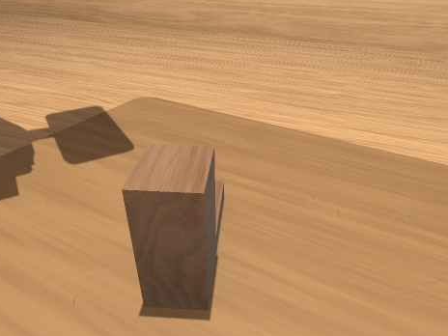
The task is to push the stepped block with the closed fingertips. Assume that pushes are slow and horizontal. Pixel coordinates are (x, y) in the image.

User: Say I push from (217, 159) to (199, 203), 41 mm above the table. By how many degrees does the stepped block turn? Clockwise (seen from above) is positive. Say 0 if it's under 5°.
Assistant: 20
